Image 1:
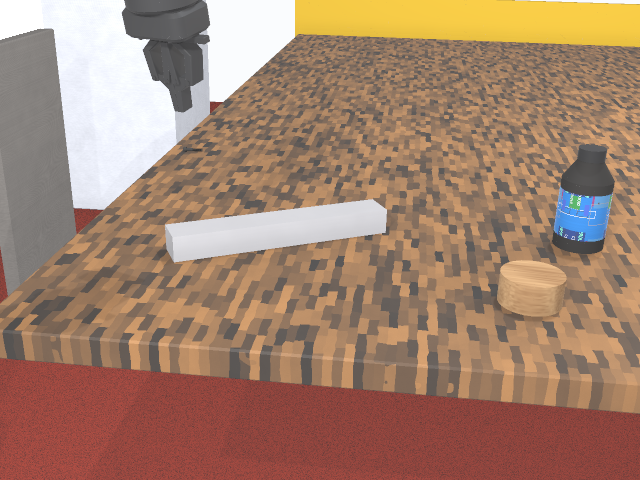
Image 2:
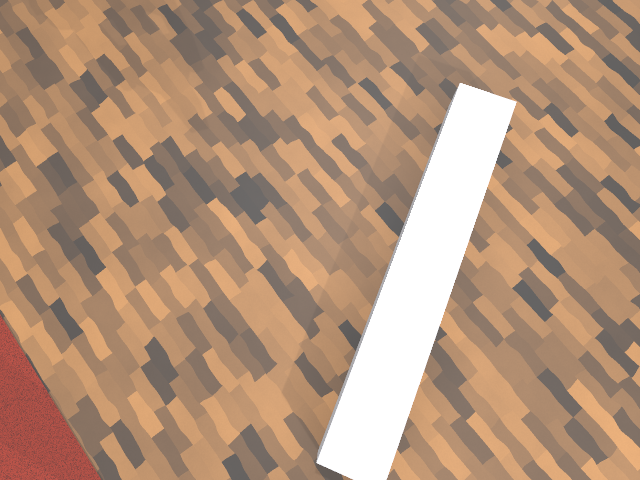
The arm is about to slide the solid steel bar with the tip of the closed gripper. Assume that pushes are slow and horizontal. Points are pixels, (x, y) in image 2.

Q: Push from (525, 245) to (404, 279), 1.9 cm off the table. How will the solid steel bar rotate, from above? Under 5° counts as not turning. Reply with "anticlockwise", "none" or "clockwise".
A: none
